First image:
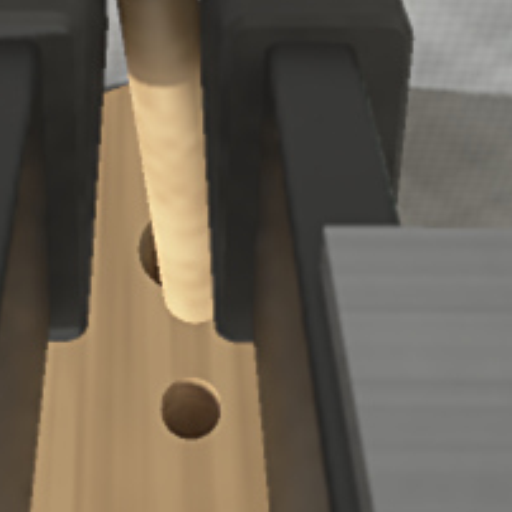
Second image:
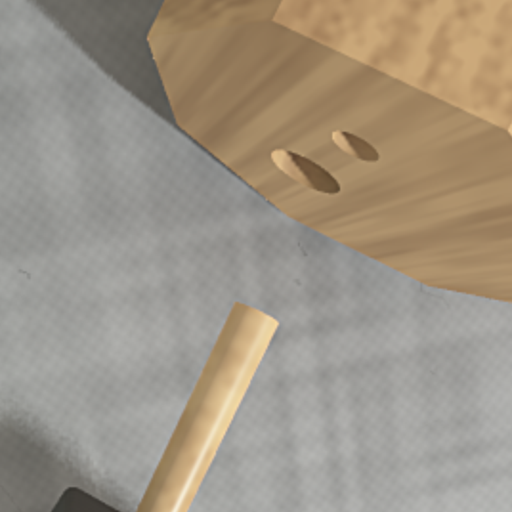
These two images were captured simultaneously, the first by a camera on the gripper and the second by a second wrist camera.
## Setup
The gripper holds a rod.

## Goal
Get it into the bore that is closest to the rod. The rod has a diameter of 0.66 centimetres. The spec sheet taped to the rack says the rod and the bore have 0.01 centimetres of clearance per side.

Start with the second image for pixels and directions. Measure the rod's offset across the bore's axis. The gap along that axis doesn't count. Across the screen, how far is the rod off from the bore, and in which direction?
1.2 mm to the left
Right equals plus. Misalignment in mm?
-1.2 mm
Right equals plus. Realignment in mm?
1.2 mm
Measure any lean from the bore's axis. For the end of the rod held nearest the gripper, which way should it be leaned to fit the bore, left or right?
left
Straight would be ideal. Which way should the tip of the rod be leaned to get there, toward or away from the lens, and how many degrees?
Away from the lens, 3°
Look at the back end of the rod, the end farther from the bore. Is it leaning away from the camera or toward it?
Away
